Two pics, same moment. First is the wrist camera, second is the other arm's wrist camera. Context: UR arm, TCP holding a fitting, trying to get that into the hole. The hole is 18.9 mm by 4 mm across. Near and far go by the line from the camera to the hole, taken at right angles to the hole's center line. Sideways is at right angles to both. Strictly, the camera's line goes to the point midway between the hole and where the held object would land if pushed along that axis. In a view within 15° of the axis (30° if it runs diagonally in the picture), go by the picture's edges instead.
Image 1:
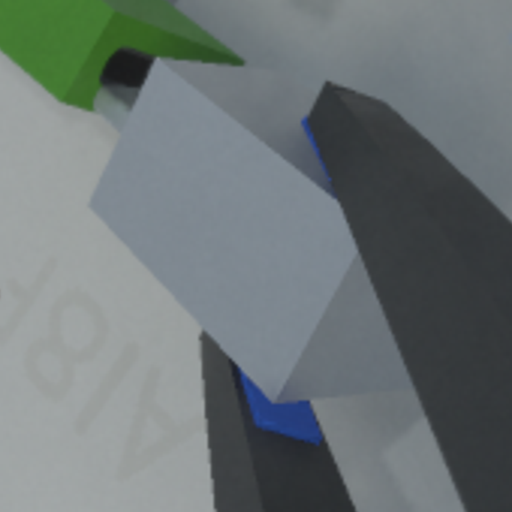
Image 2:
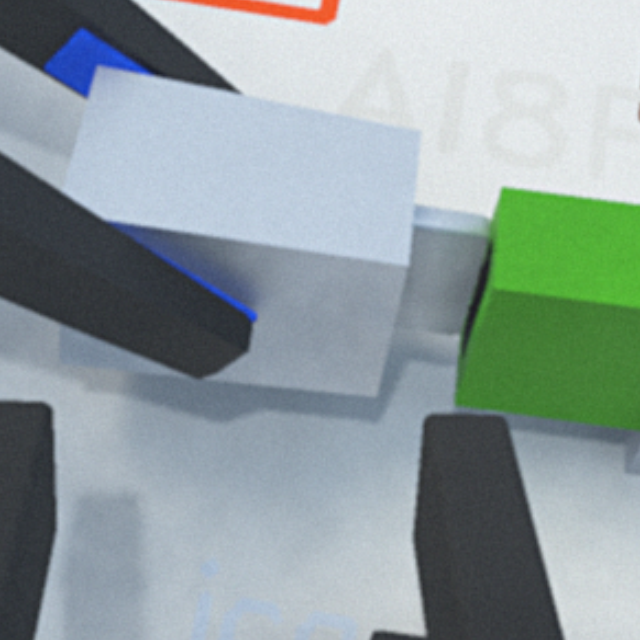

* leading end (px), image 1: (146, 100)
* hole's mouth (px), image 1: (157, 81)
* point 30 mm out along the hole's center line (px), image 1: (320, 213)
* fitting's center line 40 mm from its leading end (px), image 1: (363, 286)
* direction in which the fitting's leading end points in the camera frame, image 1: [-0.59, -0.57, 0.57]
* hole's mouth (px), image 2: (476, 301)
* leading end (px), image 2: (474, 278)
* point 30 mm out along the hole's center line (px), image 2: (210, 266)
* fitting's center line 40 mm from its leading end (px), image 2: (122, 224)
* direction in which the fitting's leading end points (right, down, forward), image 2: [0.99, 0.15, -0.03]
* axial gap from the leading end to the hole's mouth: 0.5 mm
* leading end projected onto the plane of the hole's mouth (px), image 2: (478, 278)
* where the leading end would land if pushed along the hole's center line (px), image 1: (143, 98)

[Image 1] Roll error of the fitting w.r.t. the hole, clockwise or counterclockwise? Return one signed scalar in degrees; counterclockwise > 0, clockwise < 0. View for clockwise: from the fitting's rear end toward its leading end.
10.1

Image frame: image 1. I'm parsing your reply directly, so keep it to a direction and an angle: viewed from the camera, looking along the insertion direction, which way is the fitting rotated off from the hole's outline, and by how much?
counterclockwise 10.1°

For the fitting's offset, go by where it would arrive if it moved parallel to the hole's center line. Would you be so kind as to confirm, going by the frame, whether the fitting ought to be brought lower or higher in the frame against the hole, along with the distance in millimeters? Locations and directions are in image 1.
Higher, 2.7 mm

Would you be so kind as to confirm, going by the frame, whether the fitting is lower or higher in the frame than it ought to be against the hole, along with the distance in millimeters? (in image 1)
Lower, 2.7 mm

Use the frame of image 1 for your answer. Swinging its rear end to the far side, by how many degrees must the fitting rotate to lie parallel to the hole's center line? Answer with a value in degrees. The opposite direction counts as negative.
0.8
